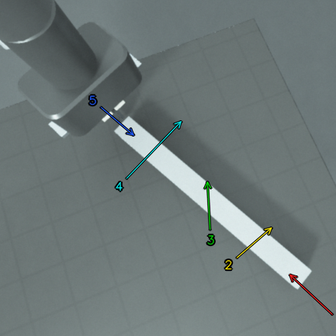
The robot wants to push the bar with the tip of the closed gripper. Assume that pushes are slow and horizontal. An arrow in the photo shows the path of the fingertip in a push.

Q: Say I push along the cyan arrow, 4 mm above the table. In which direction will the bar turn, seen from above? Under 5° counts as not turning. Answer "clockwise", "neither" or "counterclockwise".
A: clockwise
